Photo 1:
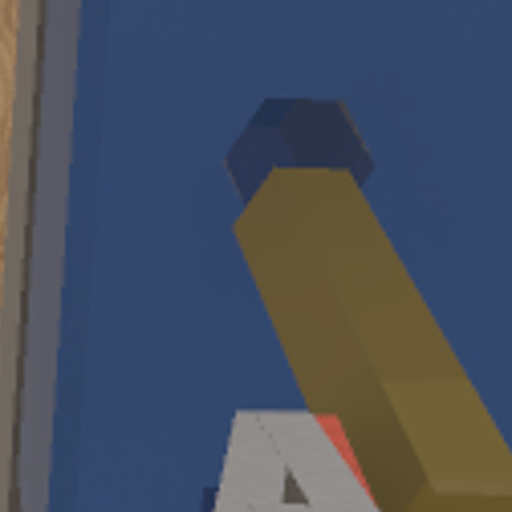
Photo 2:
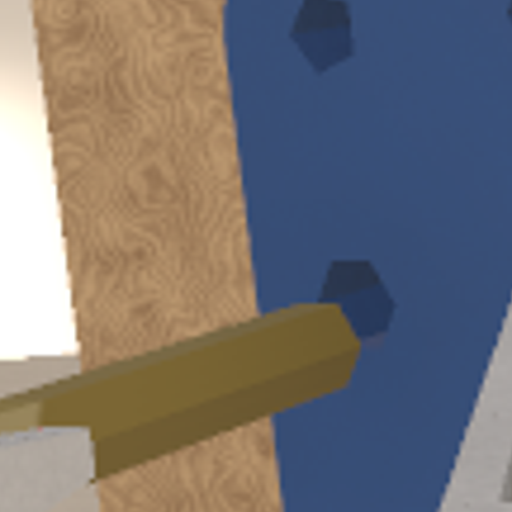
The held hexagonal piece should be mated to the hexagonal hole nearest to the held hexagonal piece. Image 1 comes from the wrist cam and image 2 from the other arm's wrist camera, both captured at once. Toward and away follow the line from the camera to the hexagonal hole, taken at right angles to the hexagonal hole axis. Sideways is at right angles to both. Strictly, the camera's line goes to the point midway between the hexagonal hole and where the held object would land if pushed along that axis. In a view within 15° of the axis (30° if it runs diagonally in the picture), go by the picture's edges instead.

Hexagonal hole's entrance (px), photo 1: [298, 164]
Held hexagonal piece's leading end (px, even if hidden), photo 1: [304, 227]
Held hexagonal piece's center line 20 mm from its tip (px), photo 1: [352, 323]
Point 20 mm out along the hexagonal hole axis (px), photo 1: [344, 251]
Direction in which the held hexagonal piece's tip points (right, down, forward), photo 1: [0.01, -0.31, 0.95]
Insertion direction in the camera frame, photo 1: [0.01, -0.31, 0.95]
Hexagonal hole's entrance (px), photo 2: [355, 305]
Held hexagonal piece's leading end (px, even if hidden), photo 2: [327, 343]
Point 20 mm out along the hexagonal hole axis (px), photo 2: [229, 346]
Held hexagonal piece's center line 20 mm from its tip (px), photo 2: [196, 388]
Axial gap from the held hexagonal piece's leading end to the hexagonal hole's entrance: 5.2 mm
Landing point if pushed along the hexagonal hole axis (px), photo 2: [358, 332]
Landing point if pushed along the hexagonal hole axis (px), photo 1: [293, 205]
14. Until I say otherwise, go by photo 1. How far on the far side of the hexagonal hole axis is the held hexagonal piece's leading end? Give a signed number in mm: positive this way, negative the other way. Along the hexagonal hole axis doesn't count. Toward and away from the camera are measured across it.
2.5
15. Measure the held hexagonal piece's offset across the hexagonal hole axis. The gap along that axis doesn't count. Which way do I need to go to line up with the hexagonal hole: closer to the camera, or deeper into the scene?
Closer to the camera.
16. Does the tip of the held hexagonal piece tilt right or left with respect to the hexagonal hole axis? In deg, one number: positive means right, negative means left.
0
